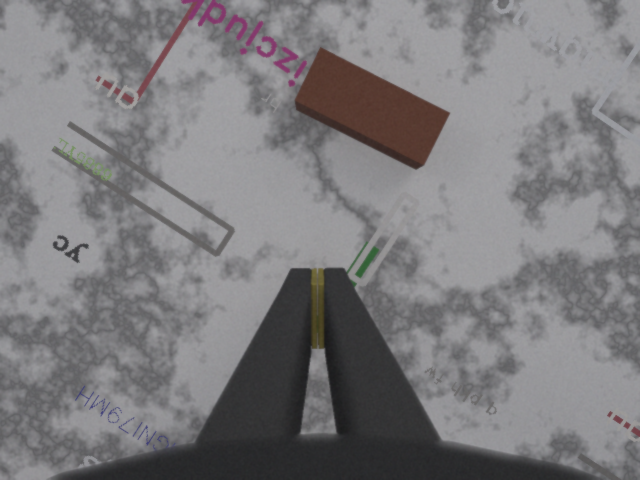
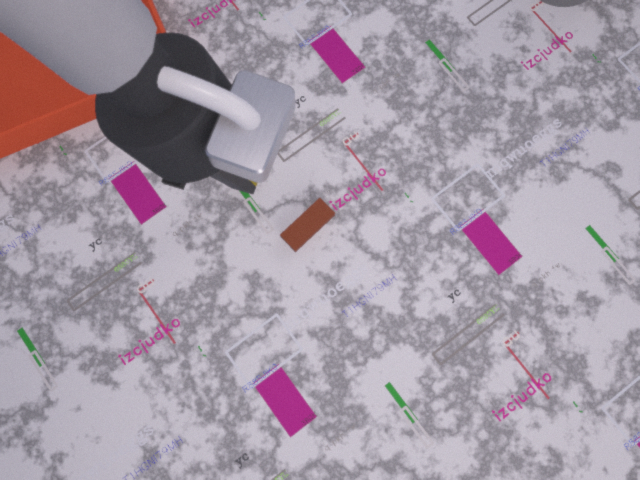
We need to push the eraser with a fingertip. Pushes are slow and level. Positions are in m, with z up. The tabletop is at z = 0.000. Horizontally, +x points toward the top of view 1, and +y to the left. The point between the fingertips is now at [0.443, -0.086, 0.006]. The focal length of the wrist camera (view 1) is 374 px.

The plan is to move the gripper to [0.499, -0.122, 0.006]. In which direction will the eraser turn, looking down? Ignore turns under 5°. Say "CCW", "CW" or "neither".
CCW

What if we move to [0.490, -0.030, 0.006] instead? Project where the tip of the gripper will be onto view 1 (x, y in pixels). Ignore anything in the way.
[162, 165]
